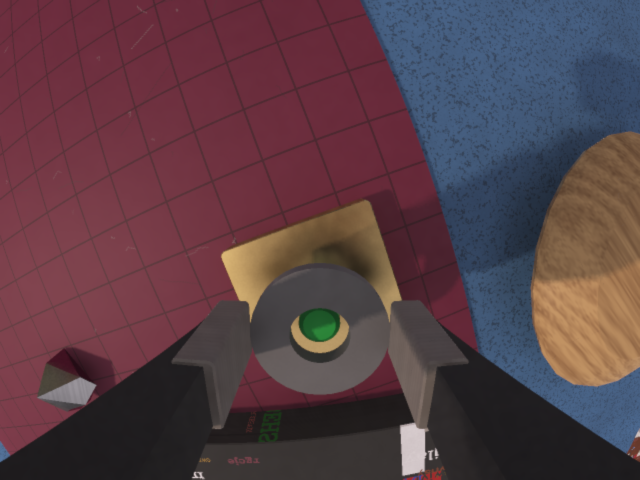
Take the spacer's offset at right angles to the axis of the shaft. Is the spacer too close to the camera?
No.

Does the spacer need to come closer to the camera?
Yes.
